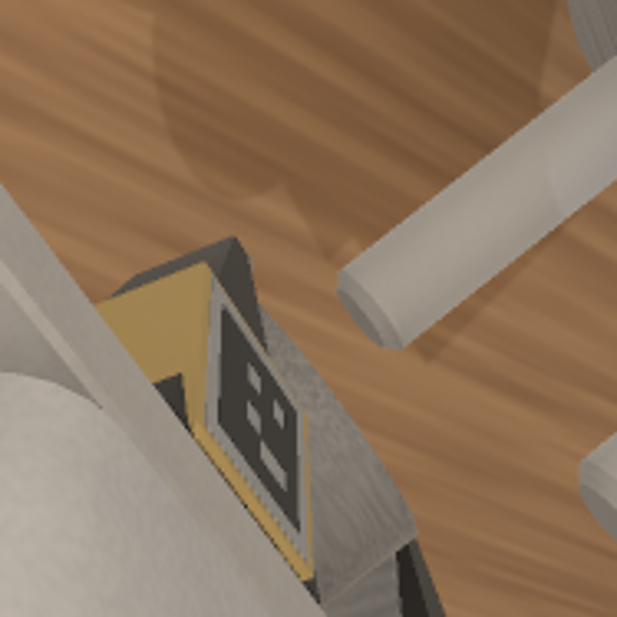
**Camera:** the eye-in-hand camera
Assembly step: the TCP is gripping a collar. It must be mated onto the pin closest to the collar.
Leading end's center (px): x=317, y=404
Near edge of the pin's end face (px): x=365, y=313
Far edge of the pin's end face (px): x=355, y=322
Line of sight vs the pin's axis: 80 deg
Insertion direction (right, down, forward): [0.78, -0.61, 0.12]
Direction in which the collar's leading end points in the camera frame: [0.80, -0.59, 0.12]
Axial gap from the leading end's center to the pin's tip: 9.6 mm
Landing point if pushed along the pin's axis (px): x=390, y=347
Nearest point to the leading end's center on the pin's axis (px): x=288, y=374
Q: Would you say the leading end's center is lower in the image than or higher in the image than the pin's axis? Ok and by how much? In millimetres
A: Lower, 4.3 mm
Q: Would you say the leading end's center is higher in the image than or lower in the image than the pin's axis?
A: Lower
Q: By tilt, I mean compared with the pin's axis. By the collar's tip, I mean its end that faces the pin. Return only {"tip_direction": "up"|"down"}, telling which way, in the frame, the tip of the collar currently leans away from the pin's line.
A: {"tip_direction": "down"}
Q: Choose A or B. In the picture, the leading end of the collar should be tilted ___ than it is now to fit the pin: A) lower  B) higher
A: B
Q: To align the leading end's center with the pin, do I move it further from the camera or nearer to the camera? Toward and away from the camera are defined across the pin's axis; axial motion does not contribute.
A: Further
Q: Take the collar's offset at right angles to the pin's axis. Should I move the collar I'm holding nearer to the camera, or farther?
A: I should move it farther.
